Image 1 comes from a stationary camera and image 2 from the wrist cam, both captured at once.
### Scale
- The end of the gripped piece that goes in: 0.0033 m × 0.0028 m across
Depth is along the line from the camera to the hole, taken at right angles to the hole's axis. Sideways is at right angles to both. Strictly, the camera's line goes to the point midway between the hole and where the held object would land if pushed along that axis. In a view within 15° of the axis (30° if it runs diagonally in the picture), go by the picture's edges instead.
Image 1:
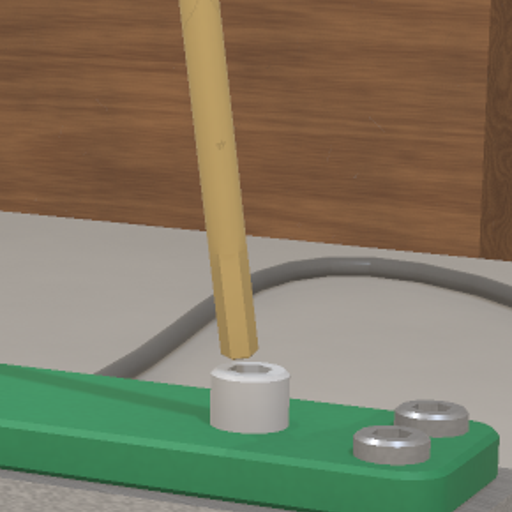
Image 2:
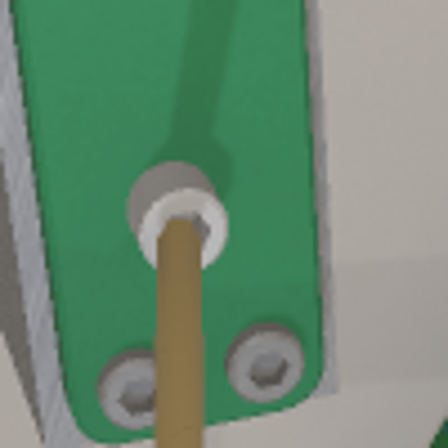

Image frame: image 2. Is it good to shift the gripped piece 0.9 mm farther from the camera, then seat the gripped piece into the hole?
No. Swing the gripped piece's tail end 11° right and 7° farther from the camera, pivoting on its tip. Turn it 6° counterclockwise, as seen from its tail end. Then make that move, and slide it straight in.
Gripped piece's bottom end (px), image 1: (240, 353)
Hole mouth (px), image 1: (250, 369)
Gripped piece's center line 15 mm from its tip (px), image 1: (221, 193)
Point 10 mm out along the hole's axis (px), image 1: (253, 256)
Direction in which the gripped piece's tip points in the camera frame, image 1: [0.16, 0.92, 0.36]
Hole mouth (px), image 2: (185, 235)
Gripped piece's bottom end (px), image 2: (179, 237)
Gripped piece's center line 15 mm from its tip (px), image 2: (179, 334)
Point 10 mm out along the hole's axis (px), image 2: (217, 300)
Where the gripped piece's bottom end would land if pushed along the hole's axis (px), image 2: (174, 228)
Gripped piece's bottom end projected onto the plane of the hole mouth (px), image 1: (239, 369)
